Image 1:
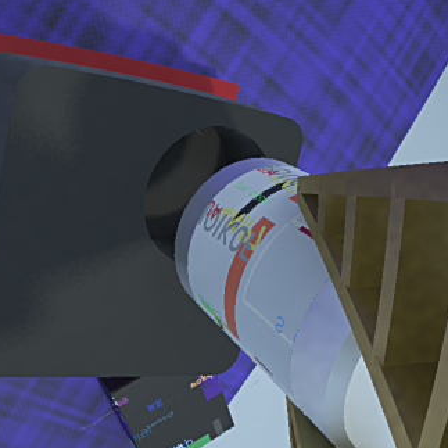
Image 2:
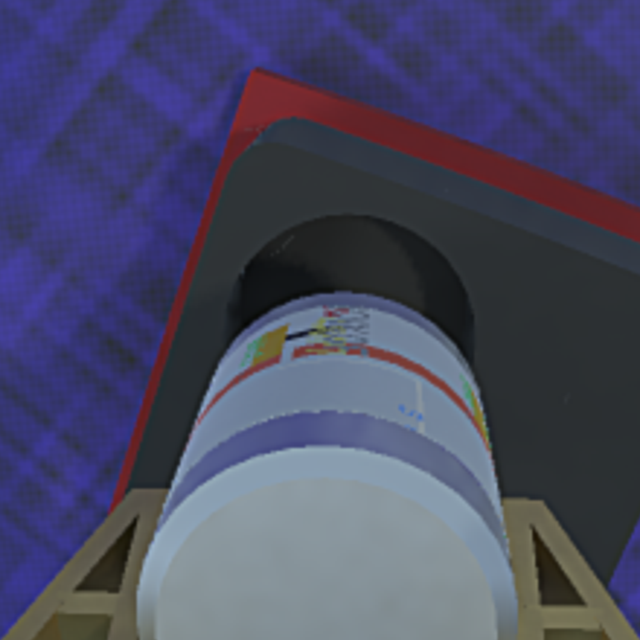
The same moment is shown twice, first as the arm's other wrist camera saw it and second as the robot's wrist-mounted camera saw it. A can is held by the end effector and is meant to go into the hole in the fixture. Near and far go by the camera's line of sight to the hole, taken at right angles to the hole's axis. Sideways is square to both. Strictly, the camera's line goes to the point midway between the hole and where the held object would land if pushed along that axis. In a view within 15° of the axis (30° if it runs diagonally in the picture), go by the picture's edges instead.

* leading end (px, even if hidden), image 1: (245, 235)
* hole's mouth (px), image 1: (210, 198)
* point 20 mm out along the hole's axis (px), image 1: (257, 225)
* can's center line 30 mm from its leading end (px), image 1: (331, 298)
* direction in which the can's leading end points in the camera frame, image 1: [-0.31, -0.45, 0.84]
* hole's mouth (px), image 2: (349, 339)
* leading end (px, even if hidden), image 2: (344, 421)
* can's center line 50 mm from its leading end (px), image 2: (327, 615)
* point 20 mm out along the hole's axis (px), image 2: (344, 378)
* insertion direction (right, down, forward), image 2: [0.05, -0.41, 0.91]
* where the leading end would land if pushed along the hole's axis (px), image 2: (349, 372)
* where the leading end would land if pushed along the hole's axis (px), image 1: (193, 202)
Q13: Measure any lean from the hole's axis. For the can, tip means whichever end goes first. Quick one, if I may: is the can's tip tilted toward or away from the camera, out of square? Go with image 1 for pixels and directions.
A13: Away
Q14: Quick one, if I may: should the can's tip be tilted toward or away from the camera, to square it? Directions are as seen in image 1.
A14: Toward
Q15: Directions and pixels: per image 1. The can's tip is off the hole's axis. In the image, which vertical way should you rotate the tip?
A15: Down
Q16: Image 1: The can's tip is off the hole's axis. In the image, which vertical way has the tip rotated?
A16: Up
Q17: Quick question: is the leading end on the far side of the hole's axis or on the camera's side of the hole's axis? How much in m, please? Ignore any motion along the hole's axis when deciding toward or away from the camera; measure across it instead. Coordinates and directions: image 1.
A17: camera's side, 0.0037 m
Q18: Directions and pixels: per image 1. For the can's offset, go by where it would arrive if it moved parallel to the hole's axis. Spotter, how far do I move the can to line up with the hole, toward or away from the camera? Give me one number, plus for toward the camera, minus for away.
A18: -3.7 mm
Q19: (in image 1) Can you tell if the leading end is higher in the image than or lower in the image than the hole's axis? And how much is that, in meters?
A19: lower, 0.0031 m
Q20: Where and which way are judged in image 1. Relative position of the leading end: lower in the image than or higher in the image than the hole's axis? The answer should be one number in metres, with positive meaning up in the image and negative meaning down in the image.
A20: -0.0031
